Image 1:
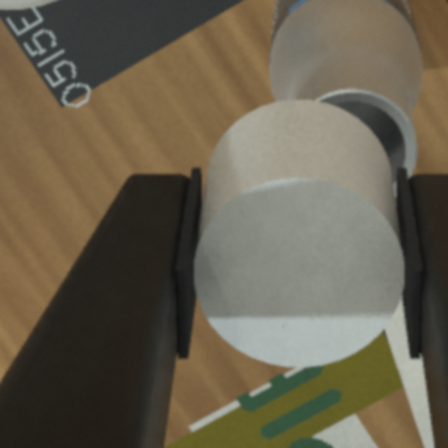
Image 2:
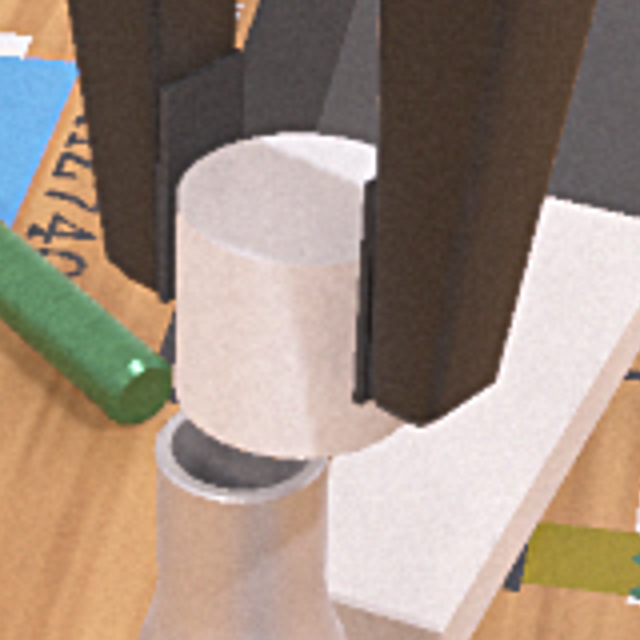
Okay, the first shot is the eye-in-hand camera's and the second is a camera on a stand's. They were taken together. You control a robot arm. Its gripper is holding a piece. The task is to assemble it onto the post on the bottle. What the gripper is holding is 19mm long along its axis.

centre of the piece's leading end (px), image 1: x=299, y=185
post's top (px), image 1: x=352, y=152
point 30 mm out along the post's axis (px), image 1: x=361, y=272
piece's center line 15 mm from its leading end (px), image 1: x=299, y=251
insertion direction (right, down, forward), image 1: [0.01, -0.23, 0.97]
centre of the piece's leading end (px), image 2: x=295, y=389
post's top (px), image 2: x=241, y=445
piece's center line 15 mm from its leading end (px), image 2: x=301, y=243
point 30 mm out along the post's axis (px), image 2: x=242, y=163
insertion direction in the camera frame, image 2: [0.05, 0.81, 0.58]
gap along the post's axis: 9 mm
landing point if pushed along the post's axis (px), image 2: x=294, y=474
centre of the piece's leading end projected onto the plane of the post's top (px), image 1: x=299, y=152

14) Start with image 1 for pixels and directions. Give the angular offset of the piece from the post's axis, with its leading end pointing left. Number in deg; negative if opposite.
0

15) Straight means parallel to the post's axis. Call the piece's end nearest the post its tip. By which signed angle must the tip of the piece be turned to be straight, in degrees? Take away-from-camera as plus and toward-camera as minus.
+2°
